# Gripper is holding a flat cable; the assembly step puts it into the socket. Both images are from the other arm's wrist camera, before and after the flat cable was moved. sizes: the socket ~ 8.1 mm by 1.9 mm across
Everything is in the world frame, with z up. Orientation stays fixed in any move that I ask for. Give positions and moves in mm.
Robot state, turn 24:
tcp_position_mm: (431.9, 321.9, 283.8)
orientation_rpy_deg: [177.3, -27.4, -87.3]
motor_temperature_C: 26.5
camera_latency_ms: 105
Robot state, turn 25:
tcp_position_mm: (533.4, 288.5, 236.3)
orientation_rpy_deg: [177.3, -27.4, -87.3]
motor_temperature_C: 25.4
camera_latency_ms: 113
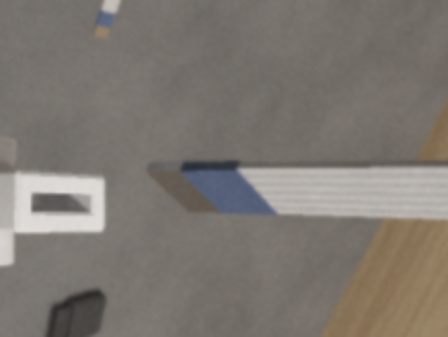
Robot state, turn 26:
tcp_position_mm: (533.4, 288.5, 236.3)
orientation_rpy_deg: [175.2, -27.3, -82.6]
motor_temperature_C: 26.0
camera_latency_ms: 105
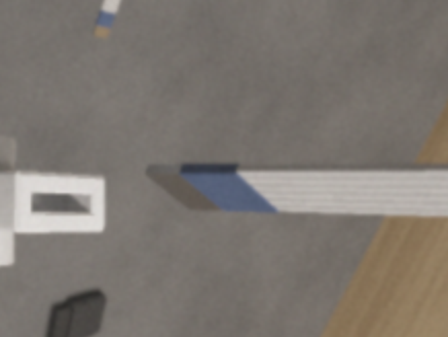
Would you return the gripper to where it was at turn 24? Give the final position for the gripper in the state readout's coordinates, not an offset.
(431.9, 321.9, 283.8)
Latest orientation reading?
[175.2, -27.3, -82.6]
